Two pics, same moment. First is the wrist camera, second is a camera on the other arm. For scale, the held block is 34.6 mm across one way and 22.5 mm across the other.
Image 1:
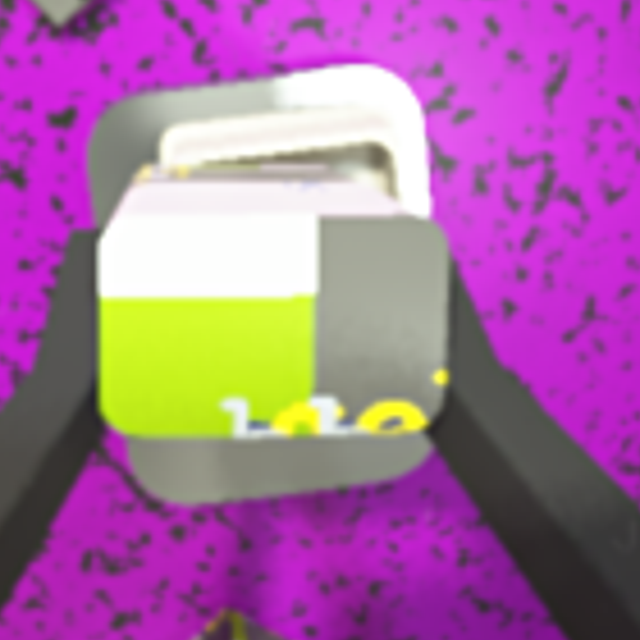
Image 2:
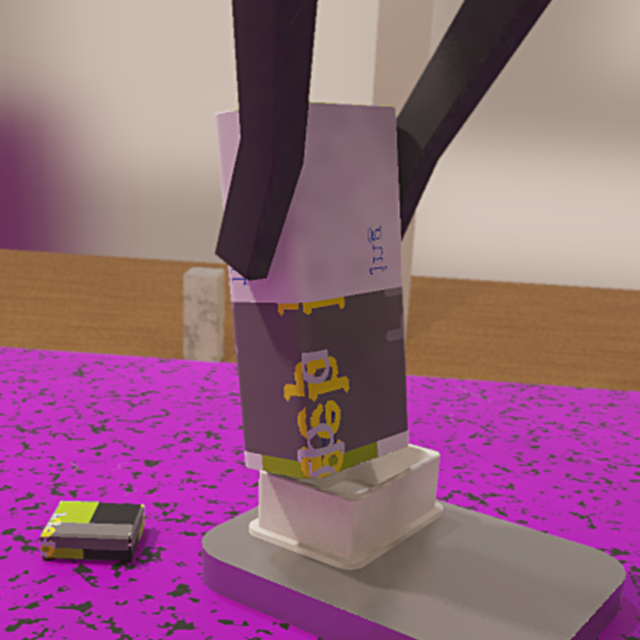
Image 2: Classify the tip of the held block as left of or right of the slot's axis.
left
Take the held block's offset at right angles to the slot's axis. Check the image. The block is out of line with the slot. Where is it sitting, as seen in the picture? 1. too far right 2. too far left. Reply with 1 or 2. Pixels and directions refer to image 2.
2
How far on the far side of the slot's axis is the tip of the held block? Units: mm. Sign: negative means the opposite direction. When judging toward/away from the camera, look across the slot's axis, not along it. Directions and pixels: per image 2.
-8.3
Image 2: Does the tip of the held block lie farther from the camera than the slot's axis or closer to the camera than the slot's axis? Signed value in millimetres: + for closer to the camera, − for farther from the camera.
8.3
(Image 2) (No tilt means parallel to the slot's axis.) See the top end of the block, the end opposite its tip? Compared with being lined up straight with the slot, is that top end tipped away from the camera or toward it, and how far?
Away from the camera, 6 degrees.
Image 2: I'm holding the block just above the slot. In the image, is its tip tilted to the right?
Yes
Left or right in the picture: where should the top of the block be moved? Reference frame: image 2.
Right
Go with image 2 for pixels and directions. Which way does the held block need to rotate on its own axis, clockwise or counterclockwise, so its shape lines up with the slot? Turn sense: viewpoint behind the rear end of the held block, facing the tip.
counterclockwise
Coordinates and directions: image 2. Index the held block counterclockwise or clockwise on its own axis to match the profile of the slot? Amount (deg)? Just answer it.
7° counterclockwise
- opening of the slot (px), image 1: (294, 219)
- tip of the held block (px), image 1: (237, 233)
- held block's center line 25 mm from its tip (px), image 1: (246, 256)
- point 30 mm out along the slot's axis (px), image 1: (315, 275)
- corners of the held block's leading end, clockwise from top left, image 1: (131, 165), (341, 164), (340, 298), (131, 299)
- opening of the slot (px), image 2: (353, 460)
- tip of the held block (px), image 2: (329, 454)
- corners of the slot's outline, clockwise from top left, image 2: (264, 469), (352, 430), (435, 453), (353, 497)
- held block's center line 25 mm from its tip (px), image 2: (322, 343)
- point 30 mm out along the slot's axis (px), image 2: (361, 335)
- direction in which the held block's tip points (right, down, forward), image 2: [0.06, 0.96, 0.26]
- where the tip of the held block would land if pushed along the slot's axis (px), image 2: (328, 472)
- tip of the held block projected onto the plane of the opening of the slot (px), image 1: (235, 226)
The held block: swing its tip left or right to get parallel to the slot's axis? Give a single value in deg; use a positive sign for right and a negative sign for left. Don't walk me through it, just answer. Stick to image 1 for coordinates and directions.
3
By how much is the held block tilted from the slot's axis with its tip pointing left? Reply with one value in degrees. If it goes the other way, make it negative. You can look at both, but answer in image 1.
3
